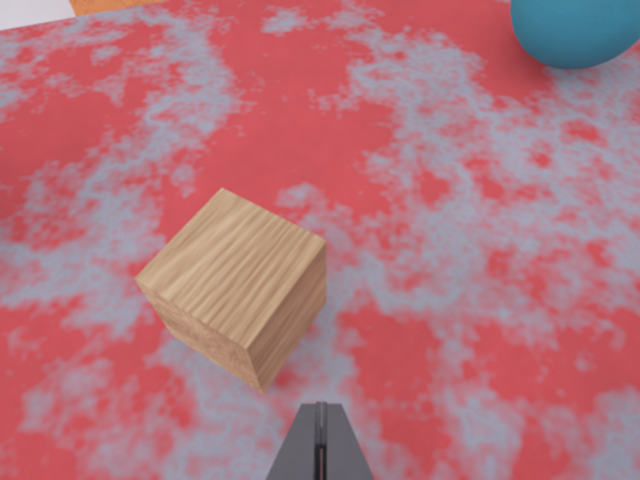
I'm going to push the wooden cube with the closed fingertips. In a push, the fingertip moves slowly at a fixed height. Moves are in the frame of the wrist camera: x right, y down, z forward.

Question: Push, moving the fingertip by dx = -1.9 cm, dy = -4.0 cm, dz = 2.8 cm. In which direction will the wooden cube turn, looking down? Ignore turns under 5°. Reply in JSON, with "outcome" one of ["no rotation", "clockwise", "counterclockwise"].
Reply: {"outcome": "counterclockwise"}

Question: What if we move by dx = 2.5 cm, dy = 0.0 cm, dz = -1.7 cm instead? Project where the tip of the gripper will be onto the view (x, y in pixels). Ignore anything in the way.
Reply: (411, 444)

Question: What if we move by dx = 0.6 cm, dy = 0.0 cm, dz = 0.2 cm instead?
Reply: (340, 418)

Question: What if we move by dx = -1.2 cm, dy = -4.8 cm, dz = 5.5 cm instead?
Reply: (293, 260)

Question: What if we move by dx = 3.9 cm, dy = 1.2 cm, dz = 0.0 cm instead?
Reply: (446, 459)

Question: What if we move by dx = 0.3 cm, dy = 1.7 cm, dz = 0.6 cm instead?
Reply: (331, 465)
